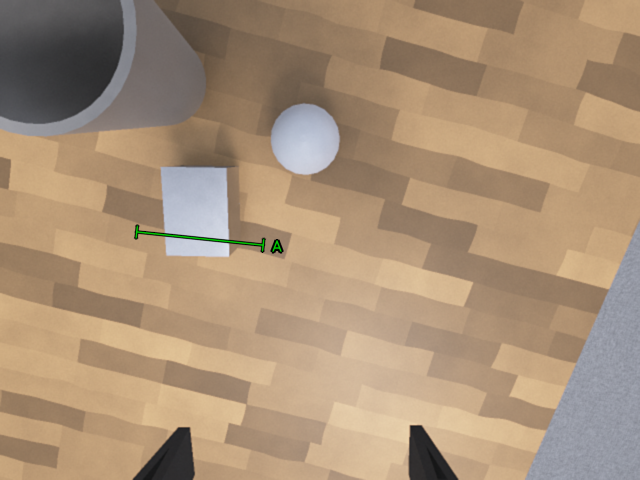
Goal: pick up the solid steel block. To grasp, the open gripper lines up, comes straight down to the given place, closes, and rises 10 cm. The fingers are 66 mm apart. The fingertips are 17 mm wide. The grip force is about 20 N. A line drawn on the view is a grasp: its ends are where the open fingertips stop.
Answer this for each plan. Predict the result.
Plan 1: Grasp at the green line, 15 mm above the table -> It's held firmly, and lifts cleanly.
